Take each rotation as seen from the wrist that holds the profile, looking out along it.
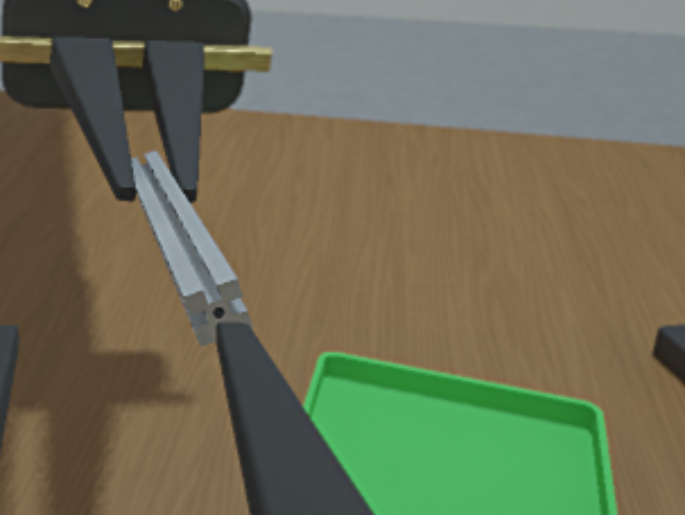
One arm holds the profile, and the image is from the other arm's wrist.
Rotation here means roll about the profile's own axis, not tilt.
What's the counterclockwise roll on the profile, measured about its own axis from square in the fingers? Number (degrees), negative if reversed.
-21
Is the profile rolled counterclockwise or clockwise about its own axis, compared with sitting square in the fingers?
Clockwise
